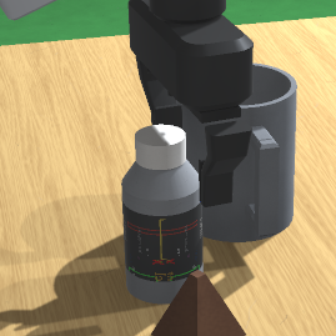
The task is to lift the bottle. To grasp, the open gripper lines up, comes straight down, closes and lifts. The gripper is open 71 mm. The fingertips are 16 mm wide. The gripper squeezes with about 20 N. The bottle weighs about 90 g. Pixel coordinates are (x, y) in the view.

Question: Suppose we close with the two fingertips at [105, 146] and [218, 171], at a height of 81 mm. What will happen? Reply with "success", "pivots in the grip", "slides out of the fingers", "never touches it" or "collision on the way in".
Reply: success
